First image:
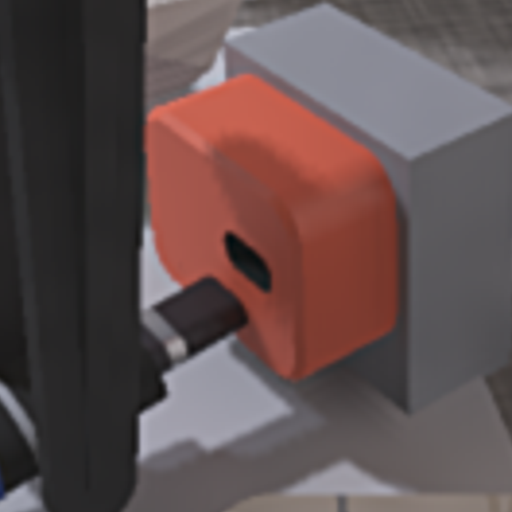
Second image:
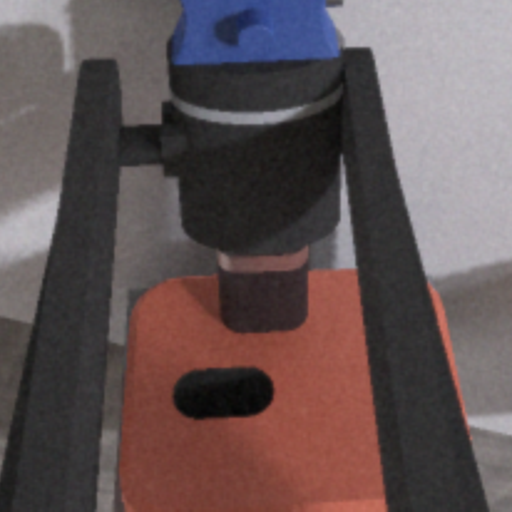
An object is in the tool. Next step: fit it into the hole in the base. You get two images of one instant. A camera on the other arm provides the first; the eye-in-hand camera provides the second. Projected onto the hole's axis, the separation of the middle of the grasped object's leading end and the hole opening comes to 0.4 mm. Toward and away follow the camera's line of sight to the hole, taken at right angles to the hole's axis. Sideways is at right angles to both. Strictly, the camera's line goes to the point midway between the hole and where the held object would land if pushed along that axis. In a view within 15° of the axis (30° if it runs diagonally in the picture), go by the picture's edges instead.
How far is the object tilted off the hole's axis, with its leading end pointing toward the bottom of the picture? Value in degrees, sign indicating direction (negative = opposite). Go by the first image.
-4
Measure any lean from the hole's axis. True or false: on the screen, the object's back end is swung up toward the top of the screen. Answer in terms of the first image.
False
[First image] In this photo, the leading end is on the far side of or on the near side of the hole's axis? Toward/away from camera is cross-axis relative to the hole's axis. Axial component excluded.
Far side
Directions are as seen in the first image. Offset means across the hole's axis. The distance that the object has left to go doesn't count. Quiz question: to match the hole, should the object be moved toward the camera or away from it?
Toward it
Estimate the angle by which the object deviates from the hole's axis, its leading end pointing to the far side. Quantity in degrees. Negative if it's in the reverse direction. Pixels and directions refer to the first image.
-3
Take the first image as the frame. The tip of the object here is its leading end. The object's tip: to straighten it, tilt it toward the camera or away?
Away, by 3°.
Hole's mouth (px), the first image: (247, 261)
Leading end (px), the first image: (227, 299)
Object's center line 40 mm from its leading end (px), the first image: (12, 423)
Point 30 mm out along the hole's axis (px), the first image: (82, 339)
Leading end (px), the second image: (264, 315)
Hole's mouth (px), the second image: (223, 392)
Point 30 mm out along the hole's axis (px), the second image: (212, 244)
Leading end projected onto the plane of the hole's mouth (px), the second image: (264, 317)
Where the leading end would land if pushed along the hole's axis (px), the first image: (229, 298)
